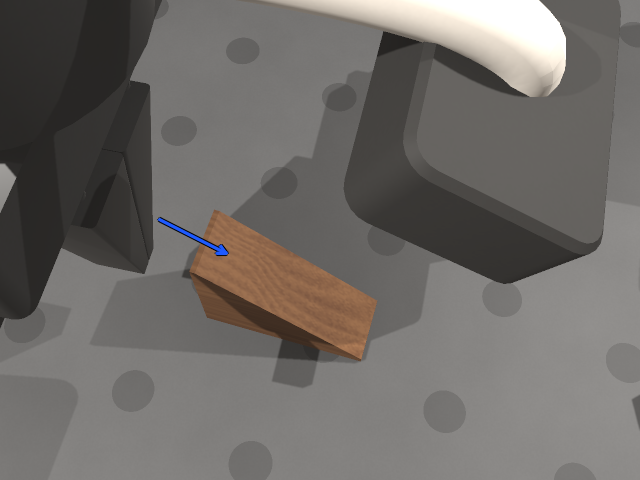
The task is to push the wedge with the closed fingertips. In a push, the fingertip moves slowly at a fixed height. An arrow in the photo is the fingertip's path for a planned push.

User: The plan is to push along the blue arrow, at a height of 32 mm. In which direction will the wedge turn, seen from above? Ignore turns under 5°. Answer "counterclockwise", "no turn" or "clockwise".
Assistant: no turn
